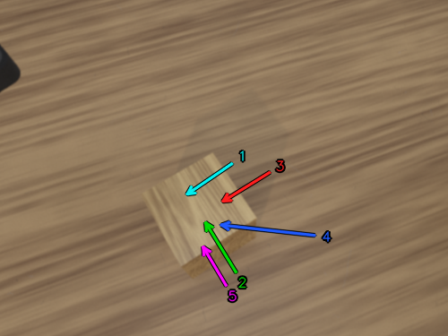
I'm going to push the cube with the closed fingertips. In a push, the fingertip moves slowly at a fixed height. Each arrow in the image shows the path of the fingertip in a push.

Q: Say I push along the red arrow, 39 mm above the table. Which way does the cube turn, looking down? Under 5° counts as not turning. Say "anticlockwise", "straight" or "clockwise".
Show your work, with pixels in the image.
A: The push goes from [269, 172] to [223, 201].
In the image, it goes mostly left.
The center of mass is at [202, 217].
The push's line passes through the center of mass.
Pushing left, through the center of mass, slides it with almost no turn.
Answer: straight
